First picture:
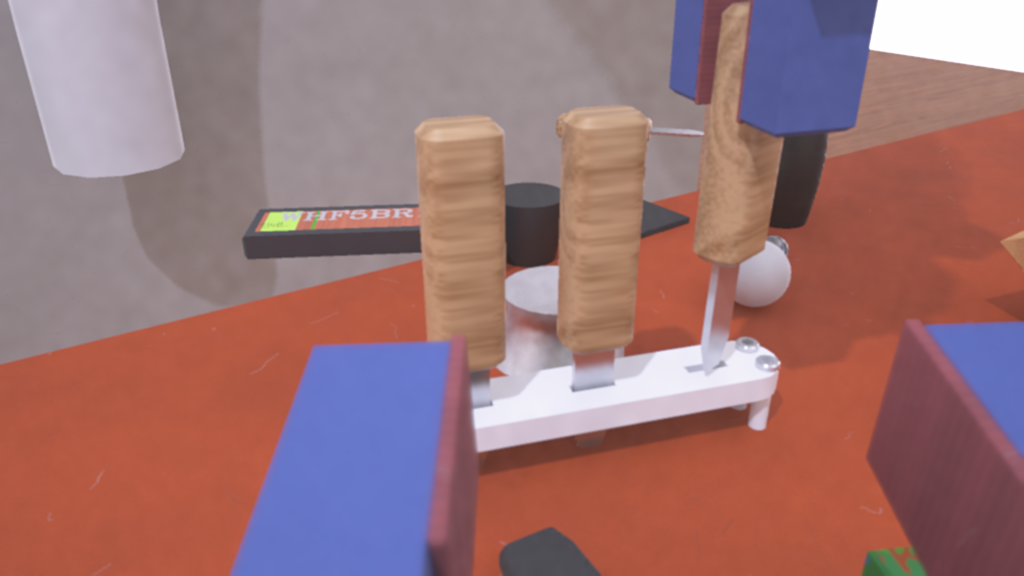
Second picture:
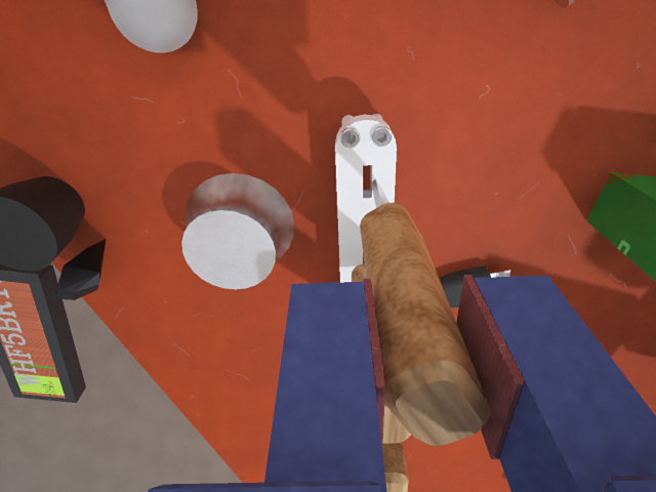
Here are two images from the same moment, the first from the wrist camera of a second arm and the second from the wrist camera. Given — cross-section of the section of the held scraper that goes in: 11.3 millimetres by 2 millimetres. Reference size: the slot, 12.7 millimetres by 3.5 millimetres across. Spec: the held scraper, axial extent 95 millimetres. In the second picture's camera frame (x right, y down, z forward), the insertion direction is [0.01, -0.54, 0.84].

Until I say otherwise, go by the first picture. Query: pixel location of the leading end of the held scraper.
x=711, y=367
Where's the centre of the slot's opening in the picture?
x=706, y=366
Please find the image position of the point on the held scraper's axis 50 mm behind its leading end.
x=736, y=196
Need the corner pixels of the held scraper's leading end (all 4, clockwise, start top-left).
x=703, y=371, x=715, y=362, x=718, y=363, x=706, y=372
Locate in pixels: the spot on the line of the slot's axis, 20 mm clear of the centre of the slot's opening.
x=714, y=303
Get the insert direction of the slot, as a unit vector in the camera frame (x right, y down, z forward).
[0.00, 0.90, 0.44]
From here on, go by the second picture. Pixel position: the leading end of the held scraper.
x=379, y=186
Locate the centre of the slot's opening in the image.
x=367, y=182
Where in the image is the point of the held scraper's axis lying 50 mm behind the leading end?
x=398, y=261
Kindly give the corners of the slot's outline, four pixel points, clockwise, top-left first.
x=362, y=165, x=372, y=165, x=372, y=197, x=362, y=198
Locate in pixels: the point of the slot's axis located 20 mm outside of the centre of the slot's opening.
x=372, y=206
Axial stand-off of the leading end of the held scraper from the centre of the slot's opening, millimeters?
2.3 mm
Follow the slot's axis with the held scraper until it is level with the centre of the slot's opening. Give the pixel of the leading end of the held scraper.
x=378, y=184
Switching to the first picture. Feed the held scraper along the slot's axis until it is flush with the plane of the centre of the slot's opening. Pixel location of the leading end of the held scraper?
x=710, y=374
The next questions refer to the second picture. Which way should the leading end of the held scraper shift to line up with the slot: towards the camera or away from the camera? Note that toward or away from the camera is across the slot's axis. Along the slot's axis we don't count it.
Towards
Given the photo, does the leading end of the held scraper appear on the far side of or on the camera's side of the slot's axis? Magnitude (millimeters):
Far side, 1.8 mm
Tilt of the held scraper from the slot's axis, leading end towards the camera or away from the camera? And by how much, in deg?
Away, 1°
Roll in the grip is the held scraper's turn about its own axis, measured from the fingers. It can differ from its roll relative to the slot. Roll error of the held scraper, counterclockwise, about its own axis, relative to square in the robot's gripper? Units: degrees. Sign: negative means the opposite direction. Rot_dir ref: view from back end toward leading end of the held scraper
30
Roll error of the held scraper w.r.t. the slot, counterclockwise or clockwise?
Counterclockwise
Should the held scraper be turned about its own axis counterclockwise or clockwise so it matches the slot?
Clockwise
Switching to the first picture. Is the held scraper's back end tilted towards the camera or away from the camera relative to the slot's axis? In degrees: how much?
Away, 1°
